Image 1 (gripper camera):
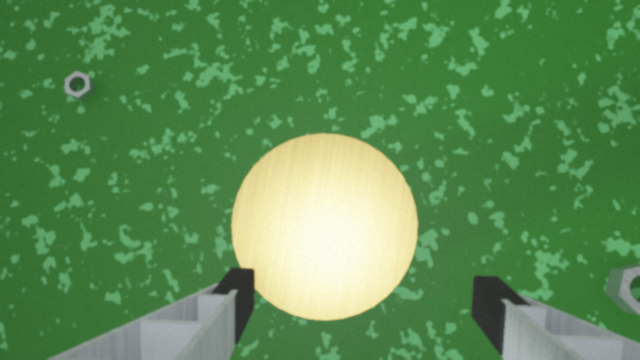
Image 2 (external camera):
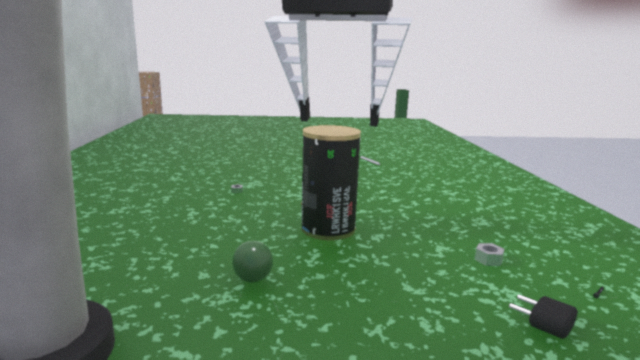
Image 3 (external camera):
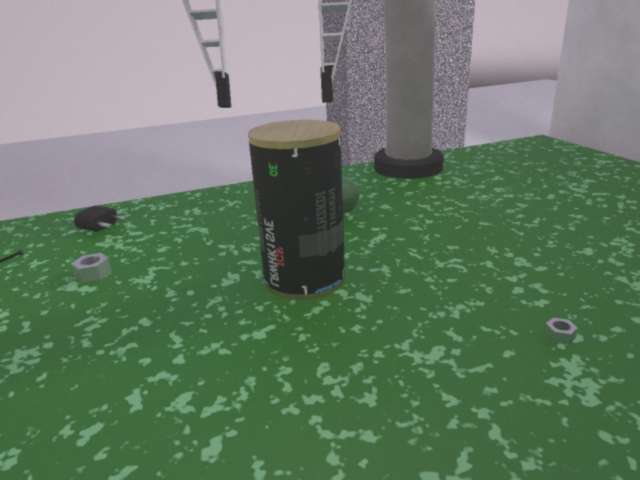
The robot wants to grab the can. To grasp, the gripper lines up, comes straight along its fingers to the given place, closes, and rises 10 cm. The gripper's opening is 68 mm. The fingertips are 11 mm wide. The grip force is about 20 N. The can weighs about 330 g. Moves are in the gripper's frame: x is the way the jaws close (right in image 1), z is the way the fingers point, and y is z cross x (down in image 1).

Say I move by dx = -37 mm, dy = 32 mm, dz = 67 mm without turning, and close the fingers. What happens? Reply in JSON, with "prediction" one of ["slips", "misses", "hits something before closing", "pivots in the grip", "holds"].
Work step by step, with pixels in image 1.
Open fingertips: (203, 302) and (345, 307)
Their height above the table: 63 mm
Way in: a finger hits the can at (348, 298).
Answer: {"prediction": "hits something before closing"}
